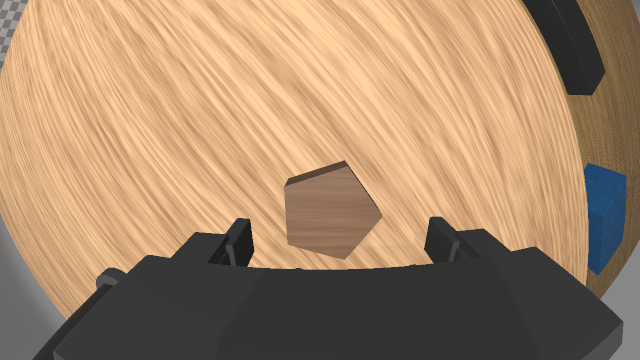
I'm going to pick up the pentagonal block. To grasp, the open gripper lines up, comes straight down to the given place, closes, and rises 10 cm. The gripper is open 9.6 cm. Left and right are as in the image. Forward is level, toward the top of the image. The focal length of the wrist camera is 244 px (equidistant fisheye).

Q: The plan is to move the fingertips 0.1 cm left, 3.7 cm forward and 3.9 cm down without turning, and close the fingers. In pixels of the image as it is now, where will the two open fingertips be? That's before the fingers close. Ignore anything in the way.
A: [262, 155] and [409, 155]

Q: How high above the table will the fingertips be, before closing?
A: 1.3 cm

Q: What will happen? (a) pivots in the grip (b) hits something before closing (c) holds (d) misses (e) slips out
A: e

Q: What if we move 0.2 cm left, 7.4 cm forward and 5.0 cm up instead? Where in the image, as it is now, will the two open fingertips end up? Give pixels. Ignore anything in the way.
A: [182, 81] and [502, 88]

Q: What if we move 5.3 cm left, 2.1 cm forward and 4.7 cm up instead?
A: [109, 232] and [337, 250]

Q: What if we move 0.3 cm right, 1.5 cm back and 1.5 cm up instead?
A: [254, 275] and [436, 270]

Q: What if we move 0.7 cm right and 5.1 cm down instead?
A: [280, 203] and [409, 202]
